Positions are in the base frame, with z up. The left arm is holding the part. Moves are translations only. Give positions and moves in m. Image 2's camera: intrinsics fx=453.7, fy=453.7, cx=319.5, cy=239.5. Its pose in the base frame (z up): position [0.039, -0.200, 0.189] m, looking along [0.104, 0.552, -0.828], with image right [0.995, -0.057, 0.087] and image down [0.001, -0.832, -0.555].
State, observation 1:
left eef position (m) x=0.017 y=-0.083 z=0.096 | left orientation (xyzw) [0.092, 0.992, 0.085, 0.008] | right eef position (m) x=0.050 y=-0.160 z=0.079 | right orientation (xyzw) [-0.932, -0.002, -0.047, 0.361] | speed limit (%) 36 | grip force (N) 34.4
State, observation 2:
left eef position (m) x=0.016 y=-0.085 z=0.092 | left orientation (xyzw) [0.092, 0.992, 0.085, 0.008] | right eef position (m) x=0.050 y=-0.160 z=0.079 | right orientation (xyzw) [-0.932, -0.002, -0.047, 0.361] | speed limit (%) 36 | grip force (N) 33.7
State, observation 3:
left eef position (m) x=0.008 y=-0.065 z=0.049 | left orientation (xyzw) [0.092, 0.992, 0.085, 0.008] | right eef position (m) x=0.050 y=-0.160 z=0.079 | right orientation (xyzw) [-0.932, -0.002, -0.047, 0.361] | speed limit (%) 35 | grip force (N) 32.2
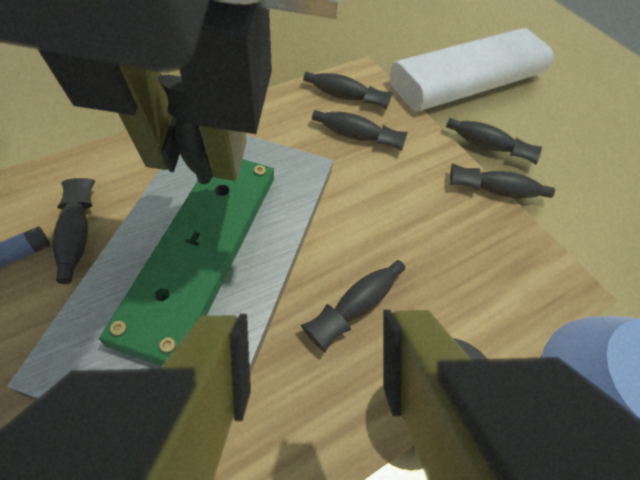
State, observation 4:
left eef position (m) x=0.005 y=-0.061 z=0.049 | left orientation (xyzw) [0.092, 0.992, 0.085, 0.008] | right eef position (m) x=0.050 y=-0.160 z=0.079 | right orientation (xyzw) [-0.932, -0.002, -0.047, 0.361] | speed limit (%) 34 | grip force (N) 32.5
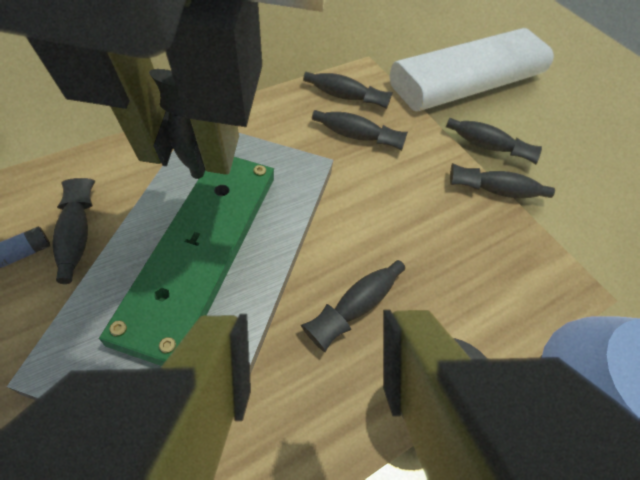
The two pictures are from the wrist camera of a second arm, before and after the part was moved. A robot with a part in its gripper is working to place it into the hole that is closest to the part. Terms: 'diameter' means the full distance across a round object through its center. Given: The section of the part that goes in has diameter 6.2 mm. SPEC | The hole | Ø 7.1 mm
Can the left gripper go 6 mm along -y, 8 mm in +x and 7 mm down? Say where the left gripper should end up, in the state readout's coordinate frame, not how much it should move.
x=0.013 y=-0.067 z=0.042
